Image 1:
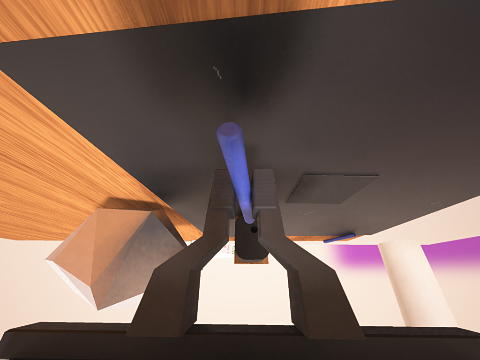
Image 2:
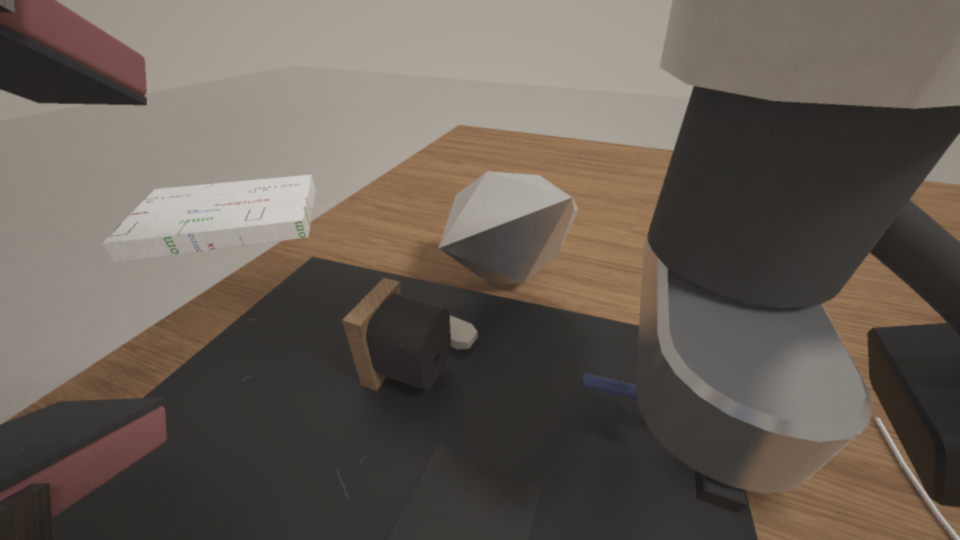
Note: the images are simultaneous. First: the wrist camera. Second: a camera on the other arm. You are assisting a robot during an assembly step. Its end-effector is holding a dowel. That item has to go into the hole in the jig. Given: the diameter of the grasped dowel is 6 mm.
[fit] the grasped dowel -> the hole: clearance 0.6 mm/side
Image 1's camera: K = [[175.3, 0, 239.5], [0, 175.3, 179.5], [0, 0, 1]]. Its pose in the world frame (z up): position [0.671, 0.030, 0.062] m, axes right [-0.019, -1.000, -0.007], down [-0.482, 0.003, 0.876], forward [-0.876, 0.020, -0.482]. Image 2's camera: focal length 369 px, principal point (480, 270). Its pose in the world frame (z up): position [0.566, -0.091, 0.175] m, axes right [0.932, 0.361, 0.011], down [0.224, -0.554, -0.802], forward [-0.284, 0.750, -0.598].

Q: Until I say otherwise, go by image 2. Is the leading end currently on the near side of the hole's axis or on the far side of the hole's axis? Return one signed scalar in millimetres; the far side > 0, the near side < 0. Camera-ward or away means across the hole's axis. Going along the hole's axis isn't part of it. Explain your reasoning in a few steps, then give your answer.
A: Image 2: leading end at (582, 379), hole at (436, 359)
Image 1: leading end at (249, 218), hole at (254, 229)
Let g be the gap along the axis, d the offset away from image 2's camera, and s the offset downward in image 2
s ≈ -12.1 mm
In image 2 it looks 67.0 mm out along the axis: 0.94 g + 0.33 d + 0.01 s = 67.0
In image 1 it looks -3.6 mm across the axis (right is positive): -0.79 d + 0.62 s = -3.6
Solving: g = 73.1 mm, d = -4.9 mm
Answer: -4.9
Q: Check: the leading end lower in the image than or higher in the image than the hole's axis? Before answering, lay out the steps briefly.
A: Leading end at (582, 379), hole at (436, 359)
Gap along the axis ≈ 72.8 mm
Pushed straight in, it lands at (440, 336)
Its miss has a component of 23.9 px toward the top of the picture
Scale that way ≈ 1.97 px/mm
Offset = 23.9 / 1.97 = 12.1 mm
Answer: Higher
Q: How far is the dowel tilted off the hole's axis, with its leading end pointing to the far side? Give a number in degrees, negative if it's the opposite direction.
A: -4
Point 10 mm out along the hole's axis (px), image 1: (254, 226)
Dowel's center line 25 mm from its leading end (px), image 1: (245, 201)
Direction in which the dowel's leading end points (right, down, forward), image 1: [0.12, 0.49, 0.86]
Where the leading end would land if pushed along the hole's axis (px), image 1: (247, 241)
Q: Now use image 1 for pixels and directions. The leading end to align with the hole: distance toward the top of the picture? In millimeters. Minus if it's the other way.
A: 11.2
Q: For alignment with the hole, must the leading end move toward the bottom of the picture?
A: No
